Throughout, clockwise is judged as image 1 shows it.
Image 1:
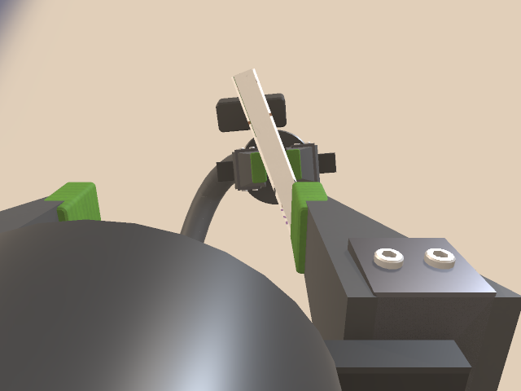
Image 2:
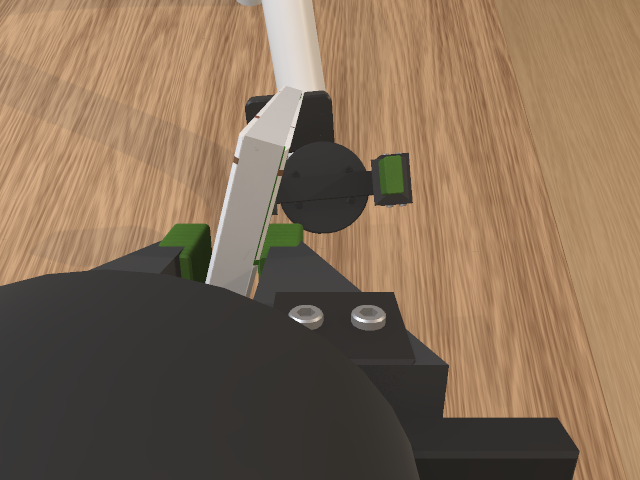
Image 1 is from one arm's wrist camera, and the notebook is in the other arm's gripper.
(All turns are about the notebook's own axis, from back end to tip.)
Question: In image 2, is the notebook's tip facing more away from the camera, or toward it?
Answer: Away

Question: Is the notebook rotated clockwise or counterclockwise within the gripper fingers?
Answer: Counterclockwise

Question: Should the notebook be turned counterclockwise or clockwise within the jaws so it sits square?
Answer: Clockwise
